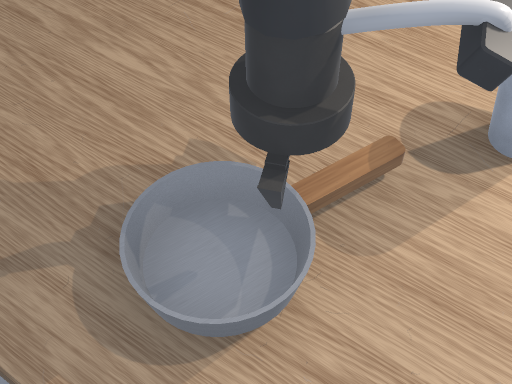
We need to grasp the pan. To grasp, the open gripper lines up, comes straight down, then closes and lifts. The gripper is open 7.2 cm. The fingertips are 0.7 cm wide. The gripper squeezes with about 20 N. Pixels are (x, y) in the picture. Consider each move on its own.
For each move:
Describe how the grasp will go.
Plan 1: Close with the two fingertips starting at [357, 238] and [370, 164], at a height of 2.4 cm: A finger hits the pan on the way in.
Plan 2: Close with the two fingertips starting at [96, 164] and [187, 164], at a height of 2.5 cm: The fingers miss it, and close on air.
